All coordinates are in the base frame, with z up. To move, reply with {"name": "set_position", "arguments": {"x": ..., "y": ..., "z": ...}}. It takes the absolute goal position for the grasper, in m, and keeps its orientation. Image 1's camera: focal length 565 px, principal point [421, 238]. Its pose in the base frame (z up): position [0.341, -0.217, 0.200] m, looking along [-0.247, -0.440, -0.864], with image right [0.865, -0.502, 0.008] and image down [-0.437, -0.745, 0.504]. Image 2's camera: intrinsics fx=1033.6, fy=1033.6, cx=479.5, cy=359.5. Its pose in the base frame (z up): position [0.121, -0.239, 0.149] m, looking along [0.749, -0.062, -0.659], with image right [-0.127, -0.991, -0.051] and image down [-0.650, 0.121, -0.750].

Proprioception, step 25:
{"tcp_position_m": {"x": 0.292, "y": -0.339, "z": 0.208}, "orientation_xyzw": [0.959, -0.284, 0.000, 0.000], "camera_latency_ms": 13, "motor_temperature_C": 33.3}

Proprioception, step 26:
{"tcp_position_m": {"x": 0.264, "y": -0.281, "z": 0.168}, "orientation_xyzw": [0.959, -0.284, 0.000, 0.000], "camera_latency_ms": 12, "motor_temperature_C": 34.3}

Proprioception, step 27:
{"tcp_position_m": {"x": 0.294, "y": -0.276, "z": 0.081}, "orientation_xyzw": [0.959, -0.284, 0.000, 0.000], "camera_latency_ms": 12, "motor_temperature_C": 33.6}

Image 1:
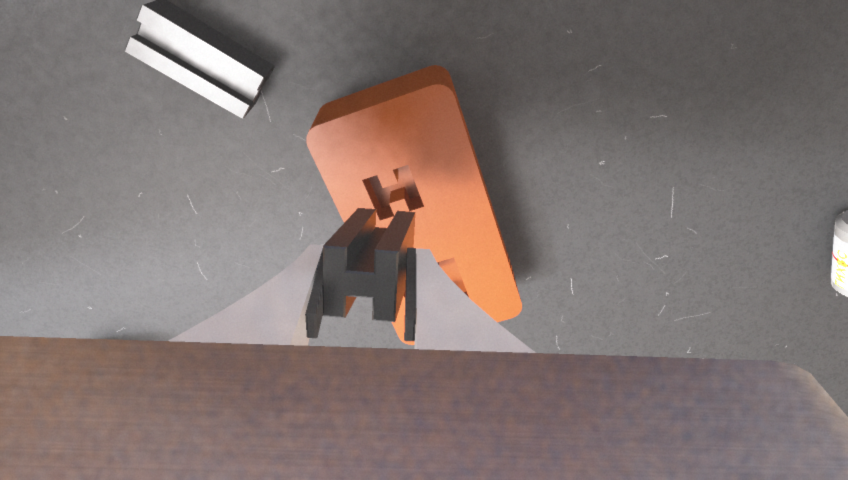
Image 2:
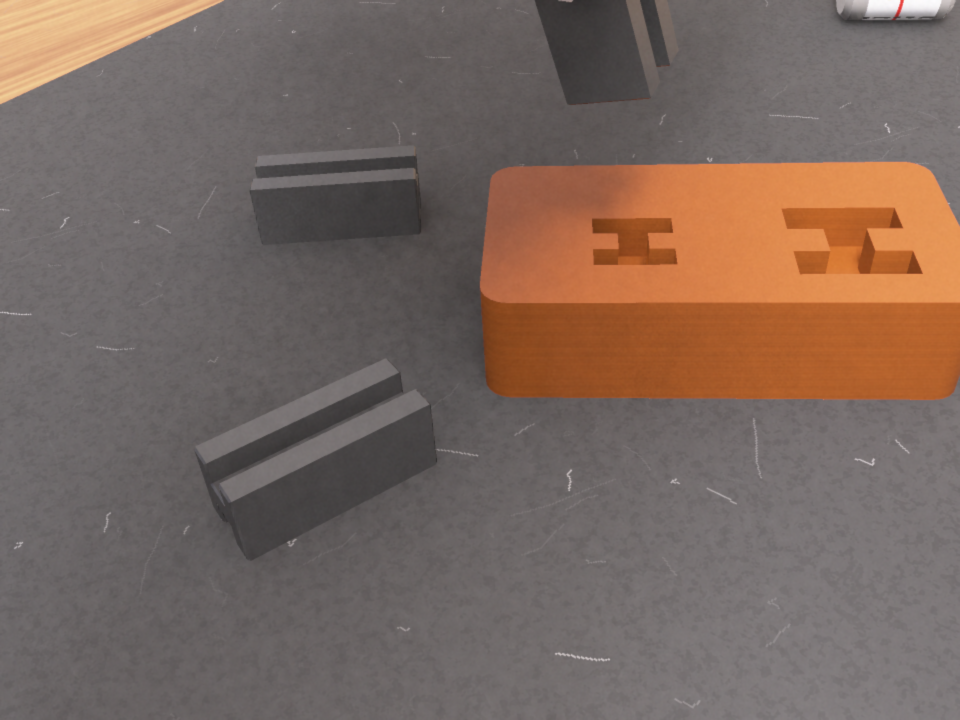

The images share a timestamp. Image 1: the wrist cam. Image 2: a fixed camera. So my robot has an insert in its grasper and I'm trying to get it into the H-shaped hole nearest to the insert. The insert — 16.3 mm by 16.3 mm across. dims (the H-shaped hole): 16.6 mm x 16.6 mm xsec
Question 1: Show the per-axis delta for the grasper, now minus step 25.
{"x": 0.002, "y": 0.063, "z": -0.127}
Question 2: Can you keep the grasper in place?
{"name": "set_position", "arguments": {"x": 0.294, "y": -0.276, "z": 0.081}}
